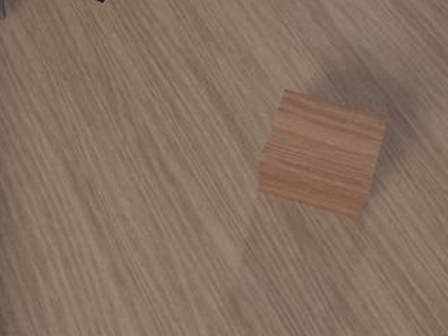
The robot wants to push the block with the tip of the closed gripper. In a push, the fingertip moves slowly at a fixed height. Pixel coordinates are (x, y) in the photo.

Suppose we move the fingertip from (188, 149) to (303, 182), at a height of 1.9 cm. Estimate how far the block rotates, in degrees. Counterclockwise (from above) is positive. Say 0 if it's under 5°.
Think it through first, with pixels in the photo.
In the photo, it goes mostly right.
The center of mass is at (320, 154). Projected to the push's height, it's at (322, 148).
The push's line passes below the center of mass.
Pushing right, below the center of mass, turns it counterclockwise.
Answer: 31
